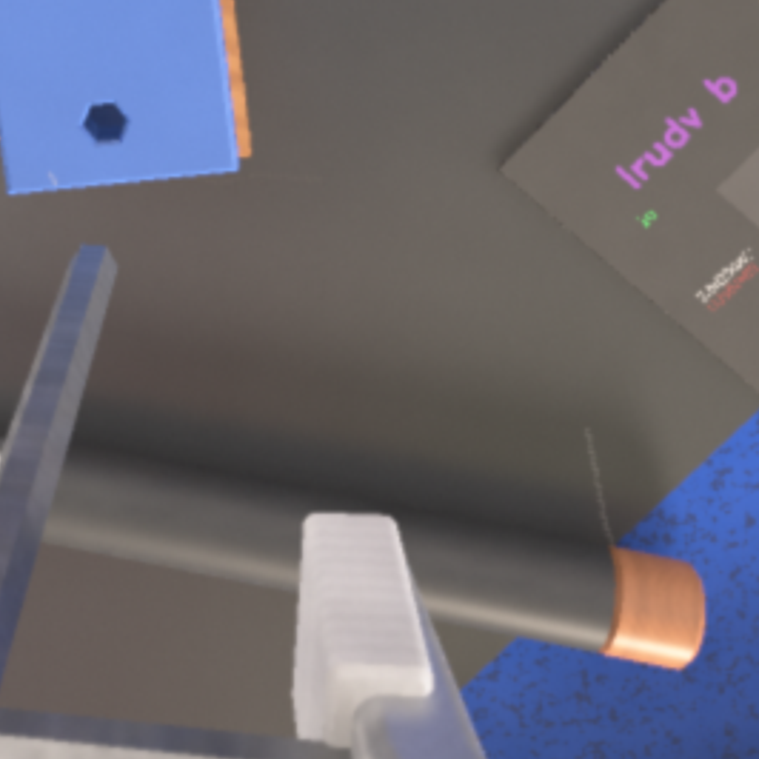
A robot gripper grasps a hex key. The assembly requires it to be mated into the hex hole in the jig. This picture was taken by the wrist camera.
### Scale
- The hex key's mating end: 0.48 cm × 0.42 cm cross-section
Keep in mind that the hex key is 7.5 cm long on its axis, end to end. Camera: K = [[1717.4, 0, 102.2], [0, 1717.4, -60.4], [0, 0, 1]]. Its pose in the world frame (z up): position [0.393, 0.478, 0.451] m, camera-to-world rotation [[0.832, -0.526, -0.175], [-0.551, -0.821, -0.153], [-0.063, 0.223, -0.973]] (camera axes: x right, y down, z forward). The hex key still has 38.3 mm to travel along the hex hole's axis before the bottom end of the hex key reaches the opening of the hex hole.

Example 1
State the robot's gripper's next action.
Swing the hex key's back end 3.2 degrees right, pivoting on its tip. Twist it 9.4 degrees counterclockwise, as seen from its back end. Shift the hex key 1.5 mm left and 1.1 mm closer to the camera. Then push it straight in.
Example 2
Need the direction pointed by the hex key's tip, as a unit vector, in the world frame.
[0.02, -0.06, -1.00]
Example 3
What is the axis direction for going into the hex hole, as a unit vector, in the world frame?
[0.00, 0.00, -1.00]
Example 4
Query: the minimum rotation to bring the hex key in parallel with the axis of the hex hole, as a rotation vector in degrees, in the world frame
[3, 1, 0]
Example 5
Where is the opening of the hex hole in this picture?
(104, 123)
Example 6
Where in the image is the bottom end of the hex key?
(93, 264)
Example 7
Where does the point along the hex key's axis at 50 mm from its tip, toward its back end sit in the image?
(7, 533)
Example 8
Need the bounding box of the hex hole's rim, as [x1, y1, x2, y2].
[83, 103, 126, 143]
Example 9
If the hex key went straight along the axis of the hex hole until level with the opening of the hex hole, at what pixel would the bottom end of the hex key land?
(115, 134)
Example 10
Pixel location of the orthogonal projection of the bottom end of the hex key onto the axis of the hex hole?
(80, 251)
